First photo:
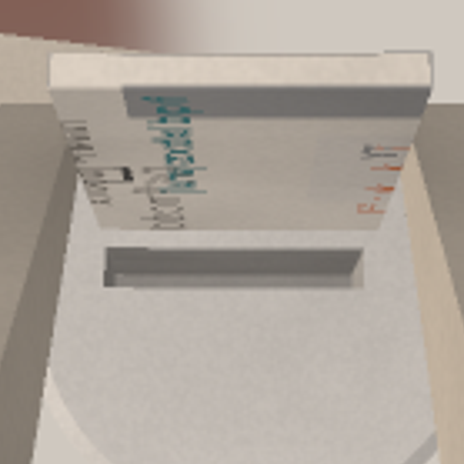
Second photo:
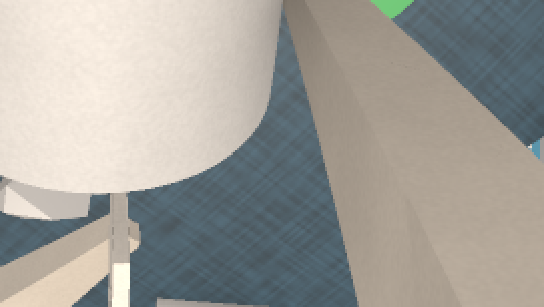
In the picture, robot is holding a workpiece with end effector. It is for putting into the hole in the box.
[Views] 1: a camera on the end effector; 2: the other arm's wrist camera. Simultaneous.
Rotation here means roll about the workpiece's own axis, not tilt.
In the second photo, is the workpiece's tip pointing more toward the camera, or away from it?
Toward
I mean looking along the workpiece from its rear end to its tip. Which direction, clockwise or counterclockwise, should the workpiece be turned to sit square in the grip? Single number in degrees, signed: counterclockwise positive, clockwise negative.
0
